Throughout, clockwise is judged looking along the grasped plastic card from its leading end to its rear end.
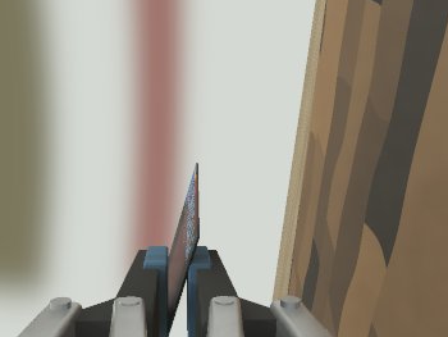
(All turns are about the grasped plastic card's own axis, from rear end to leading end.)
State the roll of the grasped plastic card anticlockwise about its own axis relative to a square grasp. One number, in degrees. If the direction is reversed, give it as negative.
15
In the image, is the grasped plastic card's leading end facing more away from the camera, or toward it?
away
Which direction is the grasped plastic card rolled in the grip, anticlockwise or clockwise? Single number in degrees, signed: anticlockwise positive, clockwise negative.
15
